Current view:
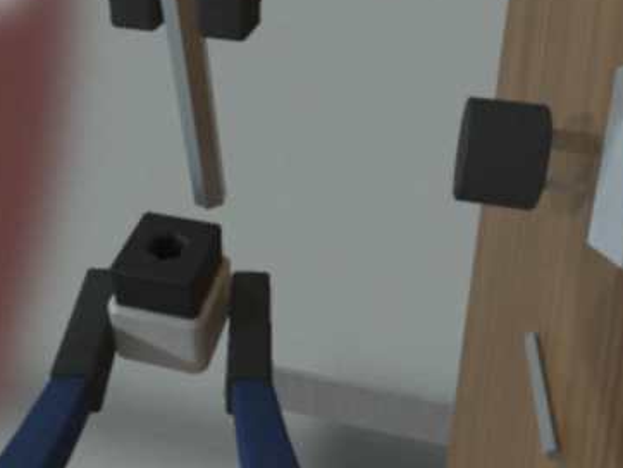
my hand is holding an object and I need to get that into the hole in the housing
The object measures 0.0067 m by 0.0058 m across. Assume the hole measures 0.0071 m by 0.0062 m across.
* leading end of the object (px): (210, 200)
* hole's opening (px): (167, 245)
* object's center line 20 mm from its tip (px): (198, 113)
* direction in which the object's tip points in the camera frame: [0.07, 0.82, 0.57]
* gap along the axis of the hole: 3.1 mm
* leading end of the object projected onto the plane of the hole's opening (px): (211, 212)
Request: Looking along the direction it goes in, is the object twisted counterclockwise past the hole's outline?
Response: Yes.
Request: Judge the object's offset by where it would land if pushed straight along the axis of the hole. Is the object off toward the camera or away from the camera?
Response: away from the camera
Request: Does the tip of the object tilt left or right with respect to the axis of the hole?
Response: right
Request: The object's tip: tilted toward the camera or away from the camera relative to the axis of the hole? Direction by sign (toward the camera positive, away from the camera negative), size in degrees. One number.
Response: 2
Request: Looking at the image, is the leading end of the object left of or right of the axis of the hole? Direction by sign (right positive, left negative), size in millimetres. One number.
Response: 9.0
